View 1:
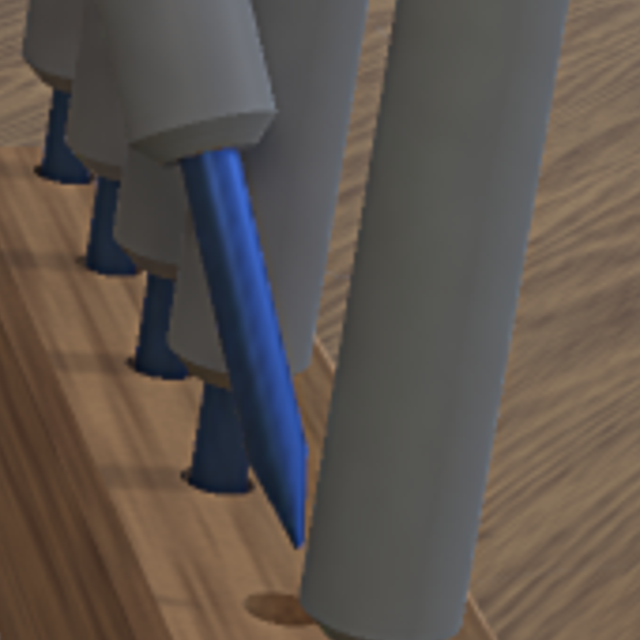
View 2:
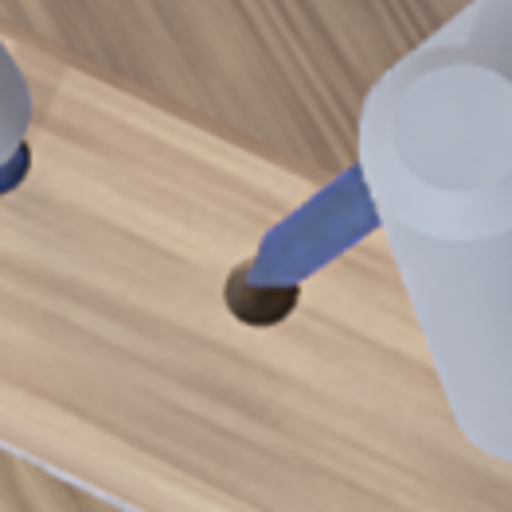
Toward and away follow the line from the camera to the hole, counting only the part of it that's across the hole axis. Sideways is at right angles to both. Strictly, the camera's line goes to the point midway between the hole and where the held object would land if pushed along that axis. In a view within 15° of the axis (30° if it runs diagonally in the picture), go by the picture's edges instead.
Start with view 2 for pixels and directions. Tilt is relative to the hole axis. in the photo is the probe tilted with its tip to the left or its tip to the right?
left
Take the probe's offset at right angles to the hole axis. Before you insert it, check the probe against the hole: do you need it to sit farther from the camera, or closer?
Farther
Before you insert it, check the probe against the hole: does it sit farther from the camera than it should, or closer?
Closer
